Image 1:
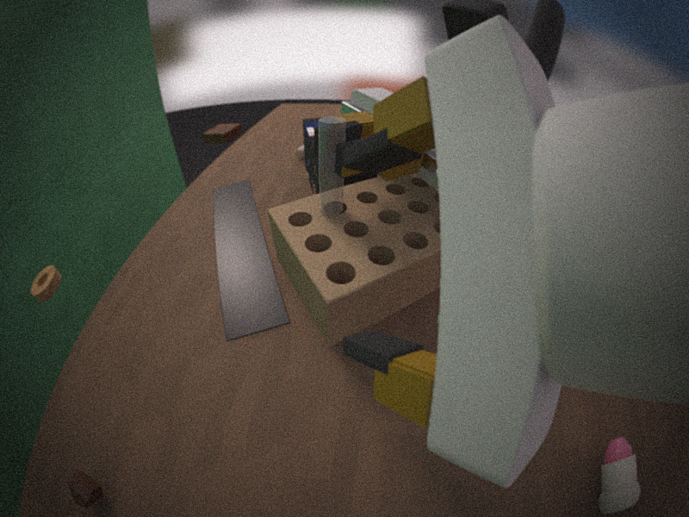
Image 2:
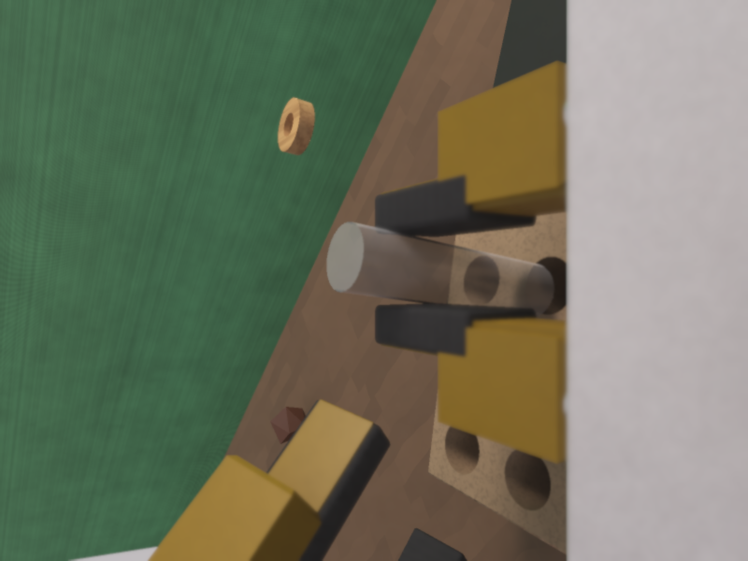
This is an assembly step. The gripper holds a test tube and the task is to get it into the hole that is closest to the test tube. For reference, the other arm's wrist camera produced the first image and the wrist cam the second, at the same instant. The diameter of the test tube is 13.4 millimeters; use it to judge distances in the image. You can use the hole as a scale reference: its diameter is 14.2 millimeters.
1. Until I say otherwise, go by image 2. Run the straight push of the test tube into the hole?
No. Move the test tube 2 mm up in the image and 4 mm towards the camera. Then push it straight in.
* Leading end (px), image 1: (331, 210)
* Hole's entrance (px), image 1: (335, 207)
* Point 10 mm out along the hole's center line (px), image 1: (335, 193)
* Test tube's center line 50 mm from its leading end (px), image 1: (332, 129)
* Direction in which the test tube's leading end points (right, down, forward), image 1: [-0.04, 0.72, 0.69]
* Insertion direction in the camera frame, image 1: [-0.02, 0.70, 0.72]
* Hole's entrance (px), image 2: (548, 285)
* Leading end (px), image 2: (533, 290)
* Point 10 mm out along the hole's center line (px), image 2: (520, 281)
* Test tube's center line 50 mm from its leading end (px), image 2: (366, 260)
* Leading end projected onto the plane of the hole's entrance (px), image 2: (534, 291)
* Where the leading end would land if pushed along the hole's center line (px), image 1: (331, 210)

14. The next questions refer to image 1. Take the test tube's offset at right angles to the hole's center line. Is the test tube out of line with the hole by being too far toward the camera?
Yes

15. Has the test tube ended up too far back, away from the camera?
No
